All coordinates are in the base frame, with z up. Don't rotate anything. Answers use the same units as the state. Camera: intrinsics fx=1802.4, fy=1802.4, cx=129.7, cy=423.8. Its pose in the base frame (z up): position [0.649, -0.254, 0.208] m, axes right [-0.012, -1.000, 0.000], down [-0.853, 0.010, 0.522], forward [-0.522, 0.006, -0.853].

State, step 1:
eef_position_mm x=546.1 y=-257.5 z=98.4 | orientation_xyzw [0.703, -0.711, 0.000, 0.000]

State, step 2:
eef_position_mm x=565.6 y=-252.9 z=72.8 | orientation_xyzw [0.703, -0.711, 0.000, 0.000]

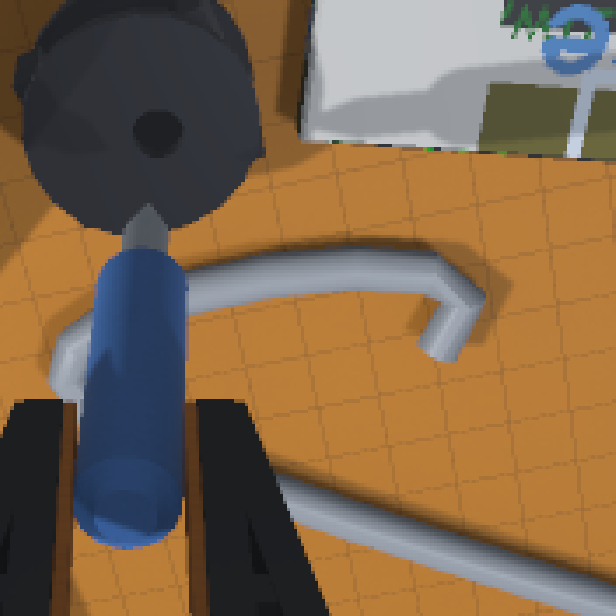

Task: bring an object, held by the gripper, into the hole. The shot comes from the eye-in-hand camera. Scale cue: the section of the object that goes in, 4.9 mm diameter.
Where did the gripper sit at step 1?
x=546.1 y=-257.5 z=98.4

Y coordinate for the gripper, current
-252.9 mm
